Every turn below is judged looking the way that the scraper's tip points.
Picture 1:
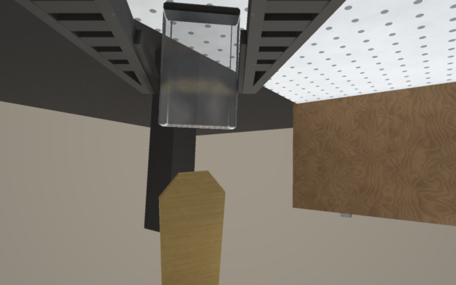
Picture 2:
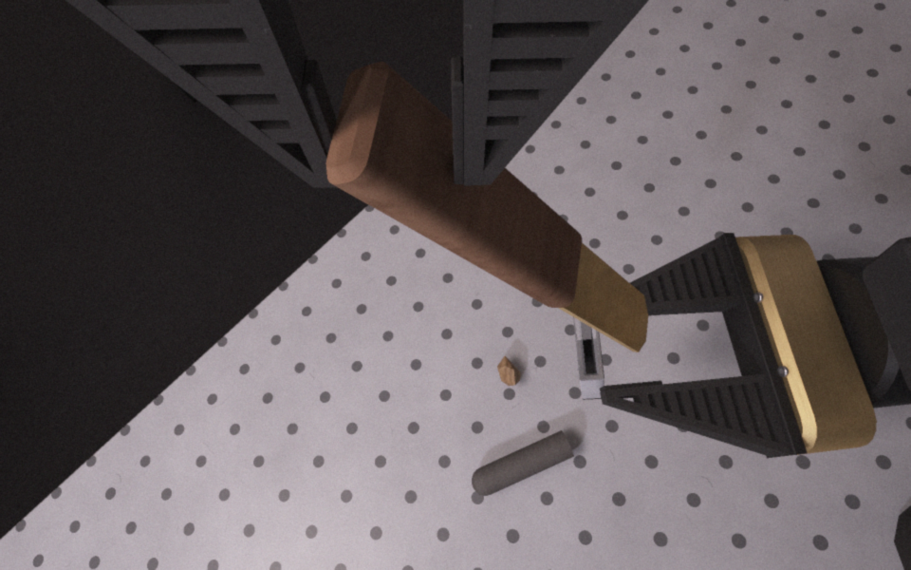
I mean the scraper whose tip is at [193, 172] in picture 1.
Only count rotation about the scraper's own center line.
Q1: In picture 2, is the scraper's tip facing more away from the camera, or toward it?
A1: Away

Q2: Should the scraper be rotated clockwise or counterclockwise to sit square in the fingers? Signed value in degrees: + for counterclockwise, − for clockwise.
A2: +13
